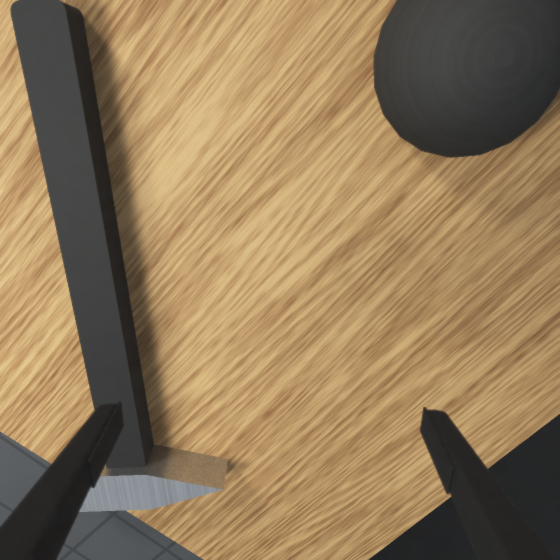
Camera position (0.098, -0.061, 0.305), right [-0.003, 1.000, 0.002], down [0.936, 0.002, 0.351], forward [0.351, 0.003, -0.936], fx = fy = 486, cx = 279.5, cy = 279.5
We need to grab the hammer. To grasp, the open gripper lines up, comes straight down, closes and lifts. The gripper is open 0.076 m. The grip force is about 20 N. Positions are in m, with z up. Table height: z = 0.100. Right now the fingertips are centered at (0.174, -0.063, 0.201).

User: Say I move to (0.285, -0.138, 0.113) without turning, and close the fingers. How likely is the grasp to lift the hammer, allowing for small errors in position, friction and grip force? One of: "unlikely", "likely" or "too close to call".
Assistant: unlikely

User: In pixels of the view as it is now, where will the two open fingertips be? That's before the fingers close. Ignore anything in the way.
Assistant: (51, 492) and (201, 494)

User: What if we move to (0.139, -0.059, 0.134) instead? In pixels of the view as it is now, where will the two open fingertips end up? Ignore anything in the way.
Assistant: (178, 219) and (389, 224)

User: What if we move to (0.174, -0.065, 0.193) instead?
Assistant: (122, 394) and (403, 399)
